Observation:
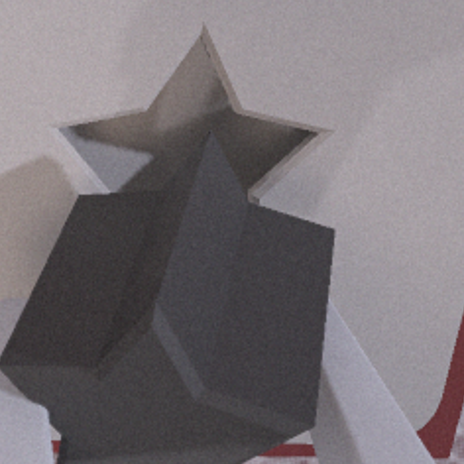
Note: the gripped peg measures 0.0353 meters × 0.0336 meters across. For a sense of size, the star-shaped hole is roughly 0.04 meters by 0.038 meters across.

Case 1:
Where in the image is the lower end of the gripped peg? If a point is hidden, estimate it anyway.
(199, 241)
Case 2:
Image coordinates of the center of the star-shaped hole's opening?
(184, 173)
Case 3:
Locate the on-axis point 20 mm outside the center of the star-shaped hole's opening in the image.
(218, 220)
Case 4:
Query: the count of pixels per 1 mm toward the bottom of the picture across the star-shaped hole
6.2
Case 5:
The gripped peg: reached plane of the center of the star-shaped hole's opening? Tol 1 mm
no
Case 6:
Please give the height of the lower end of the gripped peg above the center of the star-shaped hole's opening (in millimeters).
13.1
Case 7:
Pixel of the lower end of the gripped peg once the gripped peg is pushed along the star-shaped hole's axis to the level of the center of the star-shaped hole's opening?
(179, 209)
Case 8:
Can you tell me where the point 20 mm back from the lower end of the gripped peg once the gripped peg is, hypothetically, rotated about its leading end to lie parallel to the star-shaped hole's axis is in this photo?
(237, 300)
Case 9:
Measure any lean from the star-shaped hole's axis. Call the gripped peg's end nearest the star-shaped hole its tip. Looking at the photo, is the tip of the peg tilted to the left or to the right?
To the right.
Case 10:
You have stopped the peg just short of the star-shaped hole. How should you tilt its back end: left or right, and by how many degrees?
Right, 21°
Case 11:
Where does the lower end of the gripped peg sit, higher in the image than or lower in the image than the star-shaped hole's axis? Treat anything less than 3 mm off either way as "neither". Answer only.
lower
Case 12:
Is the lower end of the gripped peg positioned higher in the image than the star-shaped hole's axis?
no
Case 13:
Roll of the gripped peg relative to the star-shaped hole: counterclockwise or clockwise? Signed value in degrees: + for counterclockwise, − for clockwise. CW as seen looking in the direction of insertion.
2
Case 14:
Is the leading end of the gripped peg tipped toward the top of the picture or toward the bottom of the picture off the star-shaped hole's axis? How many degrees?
11° up
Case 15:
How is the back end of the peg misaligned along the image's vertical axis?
Tilted down
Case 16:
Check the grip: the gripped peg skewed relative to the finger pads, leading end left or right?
right
